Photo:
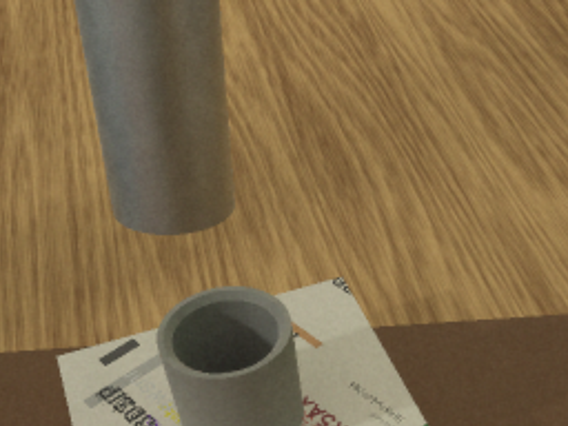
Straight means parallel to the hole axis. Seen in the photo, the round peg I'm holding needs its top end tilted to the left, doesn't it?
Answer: Yes
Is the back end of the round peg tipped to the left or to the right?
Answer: right
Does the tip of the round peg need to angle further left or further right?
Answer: Further right
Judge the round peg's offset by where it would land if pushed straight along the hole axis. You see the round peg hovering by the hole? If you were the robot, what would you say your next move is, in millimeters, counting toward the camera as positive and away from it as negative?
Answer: +2.1 mm
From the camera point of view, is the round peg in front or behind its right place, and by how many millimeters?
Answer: Behind, 2.1 mm
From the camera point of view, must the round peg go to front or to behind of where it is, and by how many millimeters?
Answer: To front, 2.1 mm
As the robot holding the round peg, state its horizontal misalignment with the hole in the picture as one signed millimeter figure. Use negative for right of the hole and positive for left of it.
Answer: +4.8 mm
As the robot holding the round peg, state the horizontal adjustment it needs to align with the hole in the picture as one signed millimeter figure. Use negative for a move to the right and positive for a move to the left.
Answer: -4.8 mm
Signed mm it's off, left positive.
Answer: 4.8 mm
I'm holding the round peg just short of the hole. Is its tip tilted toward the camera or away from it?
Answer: Toward the camera.
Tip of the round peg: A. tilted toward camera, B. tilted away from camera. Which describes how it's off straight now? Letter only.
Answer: A
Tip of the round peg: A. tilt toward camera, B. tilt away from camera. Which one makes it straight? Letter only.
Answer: B
